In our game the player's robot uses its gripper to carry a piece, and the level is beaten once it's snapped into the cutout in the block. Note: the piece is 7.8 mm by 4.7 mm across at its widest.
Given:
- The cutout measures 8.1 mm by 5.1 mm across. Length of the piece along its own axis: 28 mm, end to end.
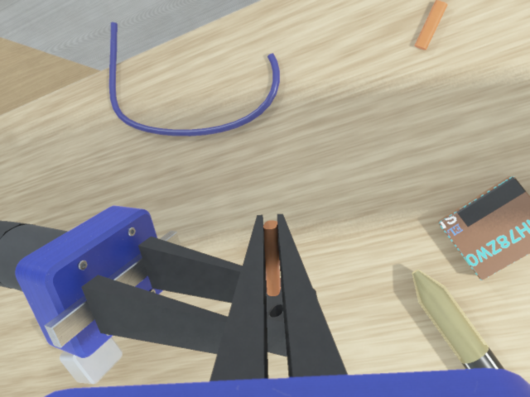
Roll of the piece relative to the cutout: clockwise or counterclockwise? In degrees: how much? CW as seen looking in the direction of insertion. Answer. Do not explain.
20 degrees counterclockwise
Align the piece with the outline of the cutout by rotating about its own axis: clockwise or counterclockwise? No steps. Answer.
clockwise
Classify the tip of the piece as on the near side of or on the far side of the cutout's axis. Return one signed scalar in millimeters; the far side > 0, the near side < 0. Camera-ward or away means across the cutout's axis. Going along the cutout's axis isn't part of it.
-4.7
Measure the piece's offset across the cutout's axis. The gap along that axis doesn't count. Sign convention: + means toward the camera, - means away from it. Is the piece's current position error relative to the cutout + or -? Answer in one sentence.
The error is +.
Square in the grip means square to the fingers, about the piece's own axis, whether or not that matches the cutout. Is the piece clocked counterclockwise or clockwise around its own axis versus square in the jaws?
clockwise
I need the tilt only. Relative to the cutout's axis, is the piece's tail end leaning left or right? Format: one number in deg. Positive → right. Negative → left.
10
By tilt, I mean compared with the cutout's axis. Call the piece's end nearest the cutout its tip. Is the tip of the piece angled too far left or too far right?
Too far left
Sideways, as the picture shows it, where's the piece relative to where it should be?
Too far right
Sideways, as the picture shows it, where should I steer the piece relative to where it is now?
Further left
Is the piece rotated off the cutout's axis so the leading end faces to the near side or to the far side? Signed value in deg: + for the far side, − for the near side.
0
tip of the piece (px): [273, 290]
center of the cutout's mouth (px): [277, 309]
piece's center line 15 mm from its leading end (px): [272, 256]
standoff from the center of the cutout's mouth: 12.6 mm
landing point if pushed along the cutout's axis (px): [280, 316]
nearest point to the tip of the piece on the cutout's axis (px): [270, 284]
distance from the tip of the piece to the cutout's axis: 4.7 mm
